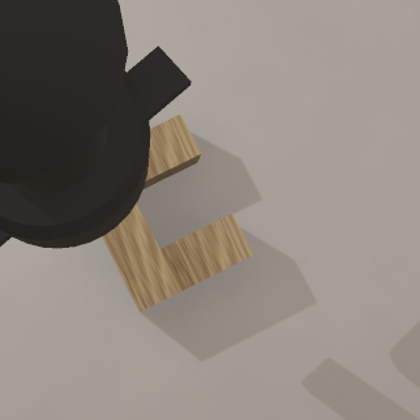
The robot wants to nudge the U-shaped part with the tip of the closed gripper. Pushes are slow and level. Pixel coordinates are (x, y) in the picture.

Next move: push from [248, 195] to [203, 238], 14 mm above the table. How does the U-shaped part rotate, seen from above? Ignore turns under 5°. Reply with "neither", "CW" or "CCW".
CW
